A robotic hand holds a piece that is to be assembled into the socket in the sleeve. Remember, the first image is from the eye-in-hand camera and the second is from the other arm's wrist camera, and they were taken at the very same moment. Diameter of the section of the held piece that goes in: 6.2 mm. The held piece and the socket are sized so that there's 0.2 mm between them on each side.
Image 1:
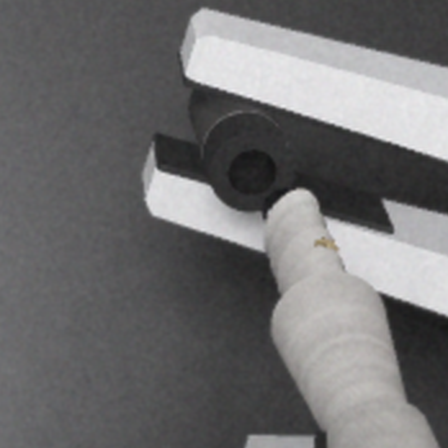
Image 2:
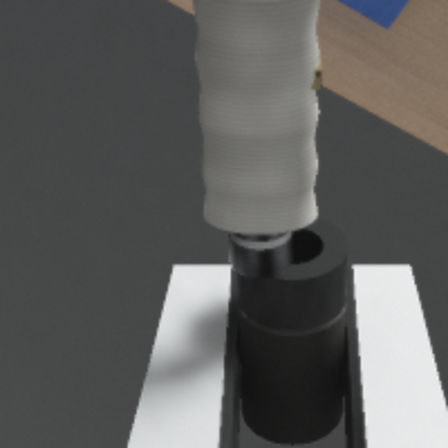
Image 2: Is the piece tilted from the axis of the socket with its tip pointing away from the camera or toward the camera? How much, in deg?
0 degrees
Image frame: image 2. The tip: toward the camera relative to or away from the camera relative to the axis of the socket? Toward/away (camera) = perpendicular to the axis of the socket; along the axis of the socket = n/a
toward
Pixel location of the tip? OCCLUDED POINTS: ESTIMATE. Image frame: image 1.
[284, 208]
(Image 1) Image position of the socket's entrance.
[252, 172]
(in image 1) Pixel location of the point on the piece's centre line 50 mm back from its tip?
[362, 411]
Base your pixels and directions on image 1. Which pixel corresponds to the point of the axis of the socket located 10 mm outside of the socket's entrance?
[264, 204]
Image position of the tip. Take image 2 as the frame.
[261, 260]
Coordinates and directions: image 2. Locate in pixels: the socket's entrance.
[292, 245]
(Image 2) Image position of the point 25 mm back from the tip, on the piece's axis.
[256, 32]
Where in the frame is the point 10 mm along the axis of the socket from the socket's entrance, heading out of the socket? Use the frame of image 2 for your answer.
[292, 164]
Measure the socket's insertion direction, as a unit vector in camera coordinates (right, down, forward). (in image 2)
[0.00, 0.80, 0.60]
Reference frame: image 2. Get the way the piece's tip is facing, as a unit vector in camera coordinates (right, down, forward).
[0.00, 0.81, 0.59]
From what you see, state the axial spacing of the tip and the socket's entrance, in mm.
2.0 mm
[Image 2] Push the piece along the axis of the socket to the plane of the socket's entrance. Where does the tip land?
[261, 276]
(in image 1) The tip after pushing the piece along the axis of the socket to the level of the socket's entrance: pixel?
[281, 202]
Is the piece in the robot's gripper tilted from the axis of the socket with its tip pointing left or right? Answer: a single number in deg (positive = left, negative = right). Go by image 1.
0
